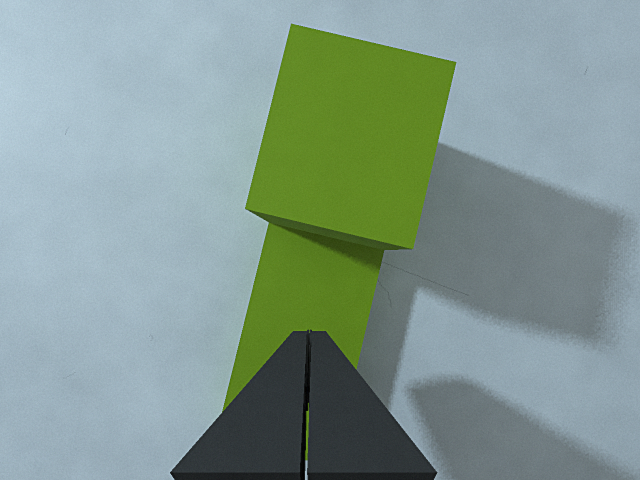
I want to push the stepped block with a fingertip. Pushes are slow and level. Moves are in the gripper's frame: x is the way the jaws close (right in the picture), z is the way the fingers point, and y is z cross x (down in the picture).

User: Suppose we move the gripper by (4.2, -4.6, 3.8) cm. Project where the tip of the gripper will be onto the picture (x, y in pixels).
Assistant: (419, 182)

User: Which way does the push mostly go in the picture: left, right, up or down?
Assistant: up

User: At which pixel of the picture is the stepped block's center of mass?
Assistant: (333, 209)

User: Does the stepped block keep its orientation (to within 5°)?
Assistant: No

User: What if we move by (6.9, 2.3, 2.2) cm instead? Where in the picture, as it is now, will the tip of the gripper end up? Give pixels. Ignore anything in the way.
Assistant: (461, 333)

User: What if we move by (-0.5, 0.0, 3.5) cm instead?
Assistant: (301, 277)

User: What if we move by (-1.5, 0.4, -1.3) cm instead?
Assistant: (265, 380)

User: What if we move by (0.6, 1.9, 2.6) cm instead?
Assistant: (324, 320)
